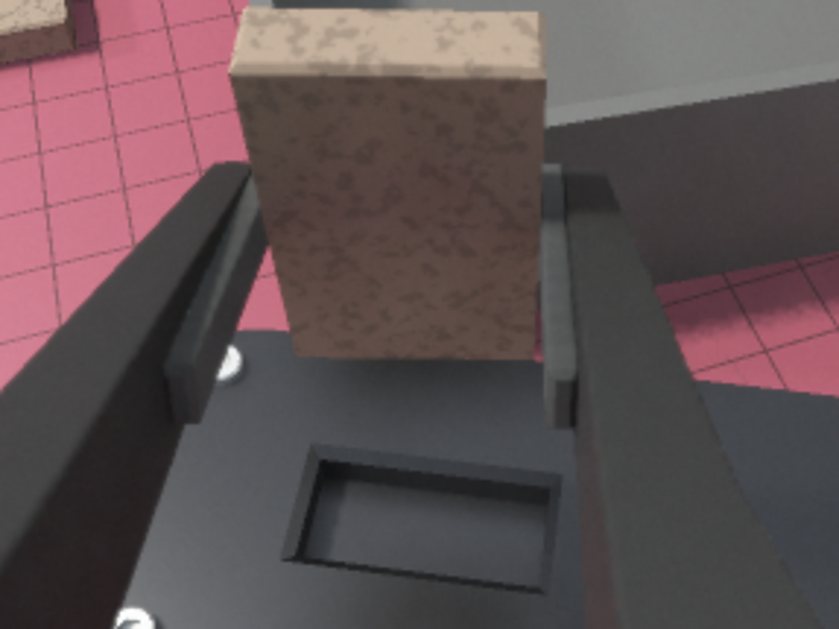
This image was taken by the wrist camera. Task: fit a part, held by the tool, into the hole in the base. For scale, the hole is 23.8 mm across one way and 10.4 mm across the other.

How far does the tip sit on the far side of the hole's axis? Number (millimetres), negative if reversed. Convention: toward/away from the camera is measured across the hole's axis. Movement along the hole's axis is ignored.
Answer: 3.9
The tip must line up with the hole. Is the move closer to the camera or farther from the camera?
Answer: Closer
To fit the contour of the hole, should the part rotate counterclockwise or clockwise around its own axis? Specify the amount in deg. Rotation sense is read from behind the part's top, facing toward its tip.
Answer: 7° clockwise
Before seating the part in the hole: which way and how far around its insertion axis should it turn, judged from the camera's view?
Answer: clockwise 7°
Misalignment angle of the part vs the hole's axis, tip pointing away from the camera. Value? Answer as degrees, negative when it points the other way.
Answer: 0
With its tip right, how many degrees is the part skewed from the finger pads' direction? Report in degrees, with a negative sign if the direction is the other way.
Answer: 0
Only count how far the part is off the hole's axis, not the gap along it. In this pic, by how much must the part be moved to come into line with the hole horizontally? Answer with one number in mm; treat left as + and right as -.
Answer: +0.9 mm
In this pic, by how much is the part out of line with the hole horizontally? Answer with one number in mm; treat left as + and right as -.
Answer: -0.9 mm
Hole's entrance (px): (425, 516)
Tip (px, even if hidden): (417, 331)
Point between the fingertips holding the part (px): (410, 183)
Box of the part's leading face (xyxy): [303, 305, 527, 357]
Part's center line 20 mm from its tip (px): (403, 174)
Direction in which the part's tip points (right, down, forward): [-0.02, 0.64, 0.77]
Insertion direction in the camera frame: [-0.02, 0.64, 0.77]
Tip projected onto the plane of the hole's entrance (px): (430, 478)
